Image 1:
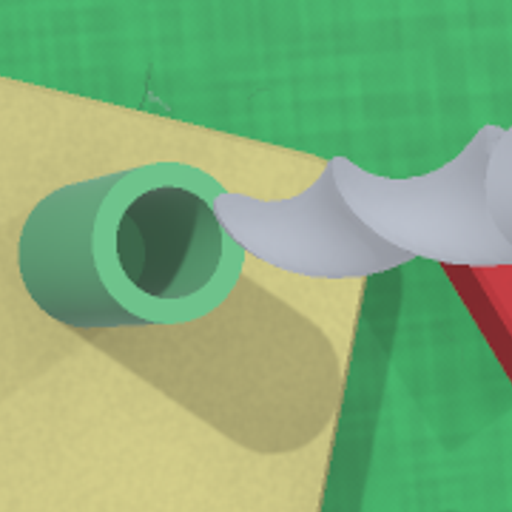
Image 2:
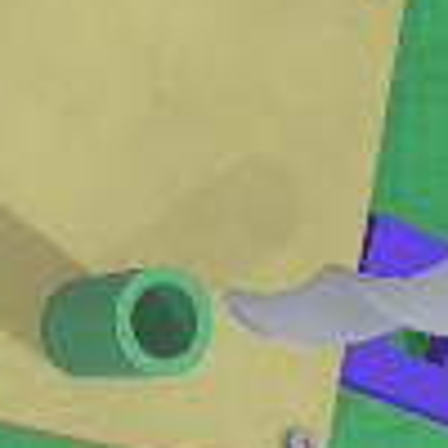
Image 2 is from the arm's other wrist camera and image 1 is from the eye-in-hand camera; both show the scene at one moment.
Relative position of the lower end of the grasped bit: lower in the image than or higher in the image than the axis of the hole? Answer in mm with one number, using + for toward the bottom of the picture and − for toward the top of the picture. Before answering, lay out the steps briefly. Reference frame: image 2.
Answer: Leading end at (252,312), hole at (165,321)
Gap along the axis ≈ 18.6 mm
Pushed straight in, it lands at (165,321)
Its miss has a component of 0.1 px toward the bottom of the picture
Scale that way ≈ 8.56 px/mm
Offset = 0.1 / 8.56 = 0.0 mm
=> 0.0

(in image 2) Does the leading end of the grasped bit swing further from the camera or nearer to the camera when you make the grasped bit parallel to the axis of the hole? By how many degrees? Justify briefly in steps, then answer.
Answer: If it were straight, the grasped bit would be seen about 33° from end-on
It's seen about 33° from end-on
Its rear end leans 33 - 33 = 0°
=> 0 degrees

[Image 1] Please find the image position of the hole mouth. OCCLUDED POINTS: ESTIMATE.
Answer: (169,242)

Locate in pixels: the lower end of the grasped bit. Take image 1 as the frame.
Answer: (259,229)

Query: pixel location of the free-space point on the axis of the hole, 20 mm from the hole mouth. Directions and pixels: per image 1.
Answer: (267,228)

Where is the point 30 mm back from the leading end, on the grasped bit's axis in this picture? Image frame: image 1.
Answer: (455,200)

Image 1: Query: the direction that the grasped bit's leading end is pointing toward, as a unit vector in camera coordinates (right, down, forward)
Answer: [-0.22, 0.00, 0.98]

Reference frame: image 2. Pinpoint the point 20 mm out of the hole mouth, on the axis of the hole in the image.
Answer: (259,311)

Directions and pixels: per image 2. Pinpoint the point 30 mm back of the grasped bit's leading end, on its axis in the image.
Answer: (438,293)

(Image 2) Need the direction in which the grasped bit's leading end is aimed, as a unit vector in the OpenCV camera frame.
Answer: [-0.46, 0.00, 0.89]

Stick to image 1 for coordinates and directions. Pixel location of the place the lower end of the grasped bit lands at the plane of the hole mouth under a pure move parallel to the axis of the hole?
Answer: (169,242)
